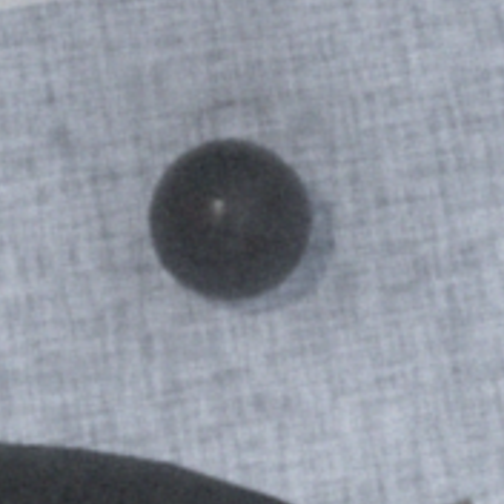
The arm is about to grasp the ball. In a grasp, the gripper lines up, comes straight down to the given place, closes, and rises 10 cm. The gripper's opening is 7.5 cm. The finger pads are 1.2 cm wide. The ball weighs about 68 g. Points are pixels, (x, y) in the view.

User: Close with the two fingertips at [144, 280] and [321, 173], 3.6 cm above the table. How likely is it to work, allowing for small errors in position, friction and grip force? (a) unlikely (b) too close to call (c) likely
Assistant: c
